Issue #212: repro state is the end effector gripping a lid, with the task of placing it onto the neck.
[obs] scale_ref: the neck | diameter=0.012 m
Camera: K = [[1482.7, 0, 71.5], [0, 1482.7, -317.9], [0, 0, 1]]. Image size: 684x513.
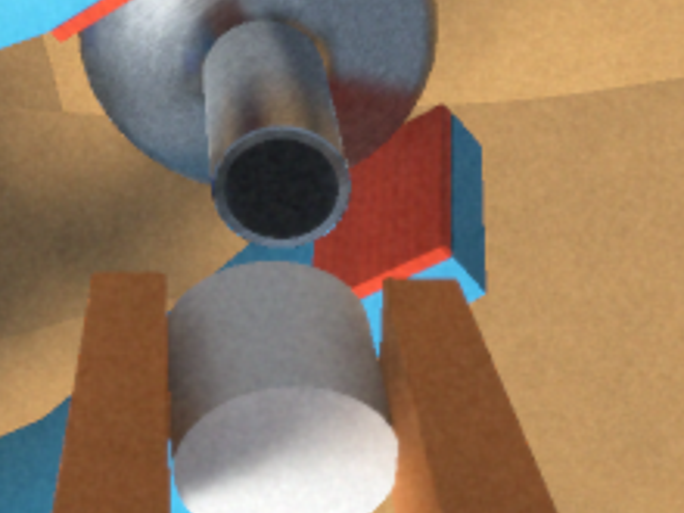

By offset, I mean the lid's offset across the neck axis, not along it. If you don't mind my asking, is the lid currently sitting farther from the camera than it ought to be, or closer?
farther
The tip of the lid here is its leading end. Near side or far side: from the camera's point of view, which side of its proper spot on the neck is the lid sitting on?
Far side
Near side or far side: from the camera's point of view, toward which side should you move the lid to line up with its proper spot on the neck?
Near side
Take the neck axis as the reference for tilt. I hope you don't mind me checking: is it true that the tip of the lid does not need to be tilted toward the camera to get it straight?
Yes
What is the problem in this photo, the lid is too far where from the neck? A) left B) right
A
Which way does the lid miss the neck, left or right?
left
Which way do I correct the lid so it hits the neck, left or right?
right
